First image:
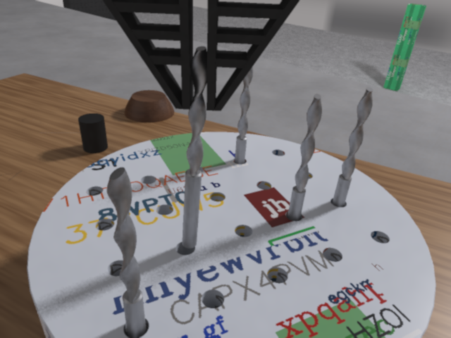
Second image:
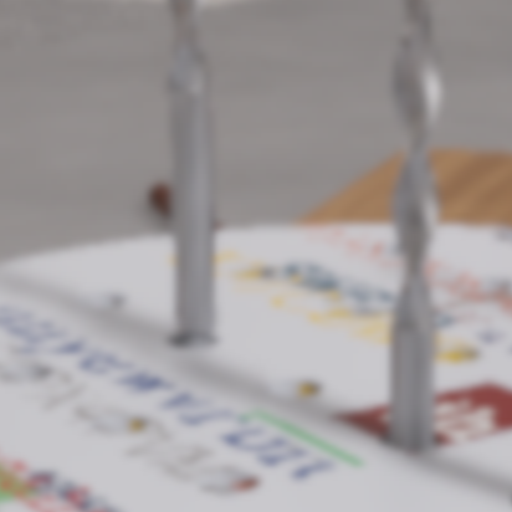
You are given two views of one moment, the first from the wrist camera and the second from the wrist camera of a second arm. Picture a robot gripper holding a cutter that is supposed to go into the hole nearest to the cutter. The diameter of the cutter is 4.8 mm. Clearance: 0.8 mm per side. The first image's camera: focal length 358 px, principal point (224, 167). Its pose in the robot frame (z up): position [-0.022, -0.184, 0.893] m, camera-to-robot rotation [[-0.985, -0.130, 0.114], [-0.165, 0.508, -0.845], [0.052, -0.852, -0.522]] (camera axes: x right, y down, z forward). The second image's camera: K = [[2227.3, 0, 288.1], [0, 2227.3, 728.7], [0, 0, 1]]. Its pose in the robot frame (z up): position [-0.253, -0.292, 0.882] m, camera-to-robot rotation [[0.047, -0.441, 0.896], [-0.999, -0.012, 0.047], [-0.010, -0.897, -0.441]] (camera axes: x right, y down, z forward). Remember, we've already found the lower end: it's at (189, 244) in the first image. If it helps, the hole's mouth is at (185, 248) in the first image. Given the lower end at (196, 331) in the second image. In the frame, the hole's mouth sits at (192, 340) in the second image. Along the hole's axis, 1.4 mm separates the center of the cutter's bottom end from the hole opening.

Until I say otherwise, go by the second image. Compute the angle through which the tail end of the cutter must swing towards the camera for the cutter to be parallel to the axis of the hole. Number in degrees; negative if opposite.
-3

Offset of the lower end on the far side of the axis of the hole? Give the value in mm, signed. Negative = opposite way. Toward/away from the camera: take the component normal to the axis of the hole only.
-1.2

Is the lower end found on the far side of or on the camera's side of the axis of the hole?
Camera's side
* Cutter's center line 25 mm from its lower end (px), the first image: (193, 181)
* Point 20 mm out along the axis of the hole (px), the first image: (185, 199)
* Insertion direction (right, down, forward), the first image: [-0.05, 0.85, 0.52]
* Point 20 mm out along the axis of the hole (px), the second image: (187, 168)
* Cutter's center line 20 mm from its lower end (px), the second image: (191, 159)
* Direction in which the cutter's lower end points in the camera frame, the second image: [0.01, 0.88, 0.48]
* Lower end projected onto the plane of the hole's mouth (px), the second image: (196, 343)
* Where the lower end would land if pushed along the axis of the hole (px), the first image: (189, 247)

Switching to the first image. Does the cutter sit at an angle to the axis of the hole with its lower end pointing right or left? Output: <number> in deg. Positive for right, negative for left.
-2
